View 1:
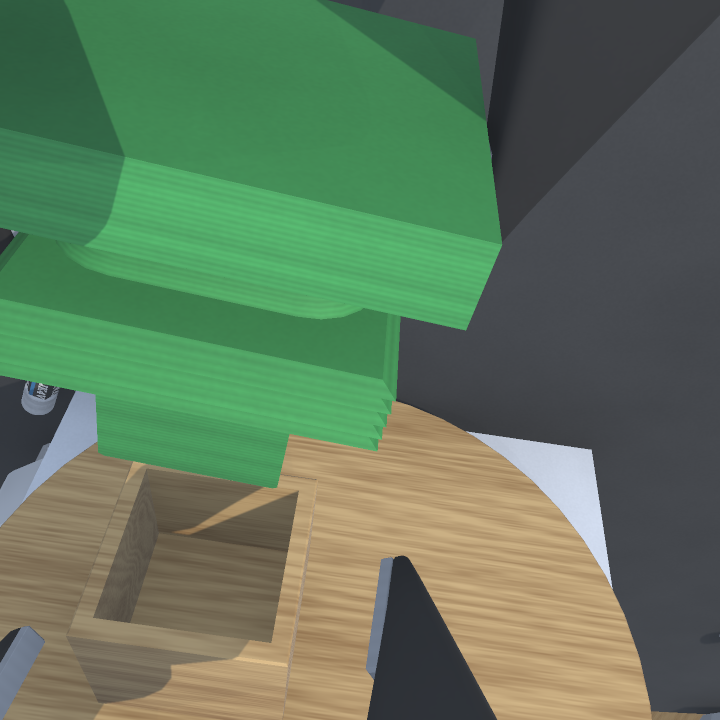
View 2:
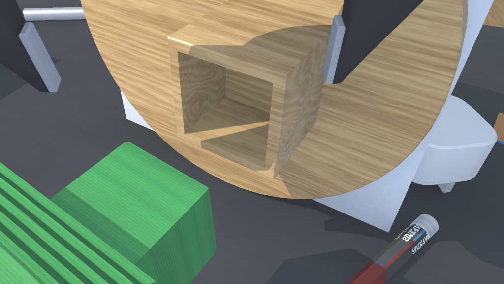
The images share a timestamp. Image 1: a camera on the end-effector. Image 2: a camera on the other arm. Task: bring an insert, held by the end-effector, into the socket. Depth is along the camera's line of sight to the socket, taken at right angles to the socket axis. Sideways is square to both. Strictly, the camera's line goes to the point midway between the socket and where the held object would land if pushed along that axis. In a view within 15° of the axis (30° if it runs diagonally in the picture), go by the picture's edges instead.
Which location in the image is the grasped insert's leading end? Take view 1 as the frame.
(208, 411)

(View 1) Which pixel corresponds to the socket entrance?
(204, 549)

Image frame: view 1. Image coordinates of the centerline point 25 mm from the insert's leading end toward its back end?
(220, 301)

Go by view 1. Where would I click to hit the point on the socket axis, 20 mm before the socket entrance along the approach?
(198, 492)

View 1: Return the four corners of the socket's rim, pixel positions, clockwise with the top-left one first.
(146, 468), (299, 490), (271, 643), (92, 617)

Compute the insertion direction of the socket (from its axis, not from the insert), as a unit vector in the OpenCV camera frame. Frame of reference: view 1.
[-0.11, 0.67, 0.73]

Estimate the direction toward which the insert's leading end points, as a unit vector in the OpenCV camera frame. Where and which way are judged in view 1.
[-0.21, 0.71, 0.67]

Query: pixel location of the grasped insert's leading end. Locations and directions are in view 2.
(174, 196)

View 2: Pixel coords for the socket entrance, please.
(222, 111)

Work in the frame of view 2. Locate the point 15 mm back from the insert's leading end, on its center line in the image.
(134, 235)

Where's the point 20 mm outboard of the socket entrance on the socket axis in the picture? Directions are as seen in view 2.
(183, 148)

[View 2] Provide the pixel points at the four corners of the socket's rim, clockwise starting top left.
(177, 51), (273, 83), (264, 168), (184, 133)

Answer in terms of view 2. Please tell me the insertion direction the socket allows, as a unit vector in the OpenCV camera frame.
[0.49, -0.55, 0.68]

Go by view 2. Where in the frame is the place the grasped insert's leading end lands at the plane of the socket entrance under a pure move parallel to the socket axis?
(225, 143)

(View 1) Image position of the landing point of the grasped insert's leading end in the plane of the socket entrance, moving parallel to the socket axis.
(214, 492)

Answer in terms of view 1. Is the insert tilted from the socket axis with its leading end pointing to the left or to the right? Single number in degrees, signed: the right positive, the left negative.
-7

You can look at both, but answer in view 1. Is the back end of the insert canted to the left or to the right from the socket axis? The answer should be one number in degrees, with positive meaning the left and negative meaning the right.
-7

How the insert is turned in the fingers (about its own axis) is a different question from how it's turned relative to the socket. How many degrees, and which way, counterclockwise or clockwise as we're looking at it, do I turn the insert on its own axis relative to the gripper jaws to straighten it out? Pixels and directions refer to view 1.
7 degrees counterclockwise

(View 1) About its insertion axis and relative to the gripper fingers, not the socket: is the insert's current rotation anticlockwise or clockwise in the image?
clockwise

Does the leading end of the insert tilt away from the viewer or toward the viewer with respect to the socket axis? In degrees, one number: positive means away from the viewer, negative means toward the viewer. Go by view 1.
-3

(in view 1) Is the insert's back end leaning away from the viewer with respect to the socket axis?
Yes

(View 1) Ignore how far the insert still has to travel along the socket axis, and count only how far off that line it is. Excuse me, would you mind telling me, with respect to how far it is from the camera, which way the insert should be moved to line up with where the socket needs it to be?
Nearer the camera

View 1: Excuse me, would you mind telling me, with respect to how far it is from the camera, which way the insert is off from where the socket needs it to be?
Too far from the camera

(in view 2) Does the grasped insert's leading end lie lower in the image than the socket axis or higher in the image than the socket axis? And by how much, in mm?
8 mm lower

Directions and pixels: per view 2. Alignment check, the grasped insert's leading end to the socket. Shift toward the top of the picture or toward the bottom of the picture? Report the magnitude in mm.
8 mm up
